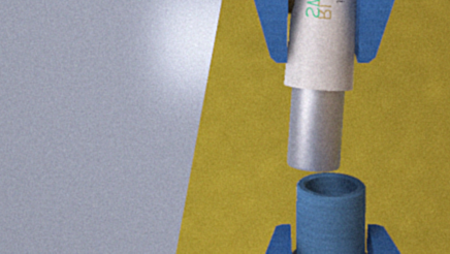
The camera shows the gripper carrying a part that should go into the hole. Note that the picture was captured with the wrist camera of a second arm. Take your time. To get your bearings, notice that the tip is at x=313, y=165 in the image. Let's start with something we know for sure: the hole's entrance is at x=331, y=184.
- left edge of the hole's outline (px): x=305, y=183
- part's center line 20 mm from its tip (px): x=319, y=67
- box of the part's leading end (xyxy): [288, 160, 338, 171]
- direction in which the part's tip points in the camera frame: [-0.07, 1.00, -0.04]
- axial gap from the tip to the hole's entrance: 8 mm
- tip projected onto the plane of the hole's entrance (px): x=313, y=204
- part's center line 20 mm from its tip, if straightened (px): x=313, y=69
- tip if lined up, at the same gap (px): x=331, y=148

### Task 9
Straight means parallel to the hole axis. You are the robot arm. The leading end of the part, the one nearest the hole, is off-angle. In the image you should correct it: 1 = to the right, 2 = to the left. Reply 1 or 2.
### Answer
1

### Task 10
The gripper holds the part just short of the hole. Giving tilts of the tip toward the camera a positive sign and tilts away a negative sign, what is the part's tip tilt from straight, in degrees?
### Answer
+8°

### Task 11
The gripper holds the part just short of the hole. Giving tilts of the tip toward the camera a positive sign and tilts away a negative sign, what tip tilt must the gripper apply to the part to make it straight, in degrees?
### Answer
-8°

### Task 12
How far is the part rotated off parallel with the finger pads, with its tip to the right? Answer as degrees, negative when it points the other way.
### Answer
-4

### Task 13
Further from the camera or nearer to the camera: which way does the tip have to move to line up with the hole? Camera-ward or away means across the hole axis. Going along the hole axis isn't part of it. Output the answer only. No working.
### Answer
further

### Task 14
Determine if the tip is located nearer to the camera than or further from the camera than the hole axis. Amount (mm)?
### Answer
11 mm nearer
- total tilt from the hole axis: 9°
